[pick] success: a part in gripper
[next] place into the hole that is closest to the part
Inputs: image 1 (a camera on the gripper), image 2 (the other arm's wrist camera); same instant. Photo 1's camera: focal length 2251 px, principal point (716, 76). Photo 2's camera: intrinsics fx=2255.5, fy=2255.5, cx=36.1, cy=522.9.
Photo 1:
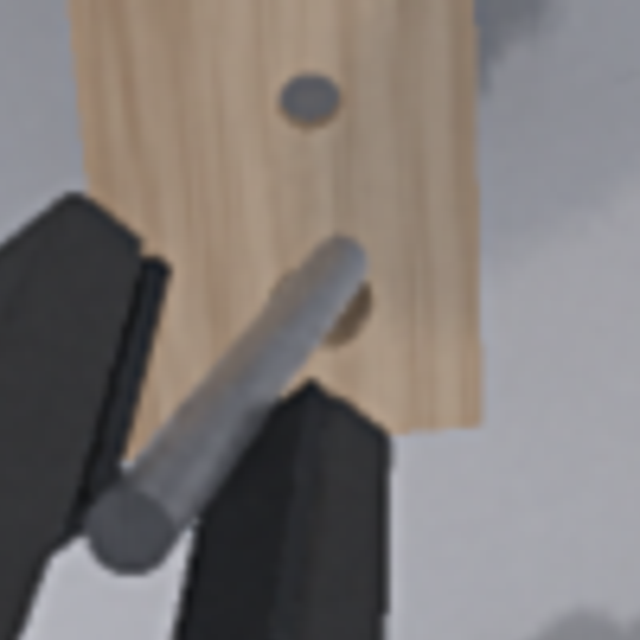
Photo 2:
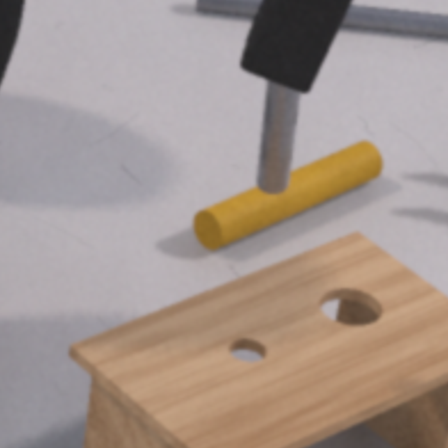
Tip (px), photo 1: (338, 264)
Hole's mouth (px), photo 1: (310, 102)
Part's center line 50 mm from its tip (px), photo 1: (178, 470)
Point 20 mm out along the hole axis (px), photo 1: (322, 207)
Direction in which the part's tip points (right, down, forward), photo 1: [0.02, -0.15, 0.99]
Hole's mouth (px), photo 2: (247, 350)
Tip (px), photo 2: (272, 180)
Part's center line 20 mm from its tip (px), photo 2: (283, 92)
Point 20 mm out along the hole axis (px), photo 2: (266, 241)
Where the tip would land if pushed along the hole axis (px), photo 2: (243, 348)
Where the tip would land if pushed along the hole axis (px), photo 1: (317, 98)
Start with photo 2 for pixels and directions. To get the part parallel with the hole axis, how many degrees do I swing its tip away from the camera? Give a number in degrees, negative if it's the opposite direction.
-21
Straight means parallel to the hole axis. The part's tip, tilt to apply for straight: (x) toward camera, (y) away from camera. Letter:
x
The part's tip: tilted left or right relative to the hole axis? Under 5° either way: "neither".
neither
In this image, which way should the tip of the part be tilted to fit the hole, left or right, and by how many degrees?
Left, 2 degrees
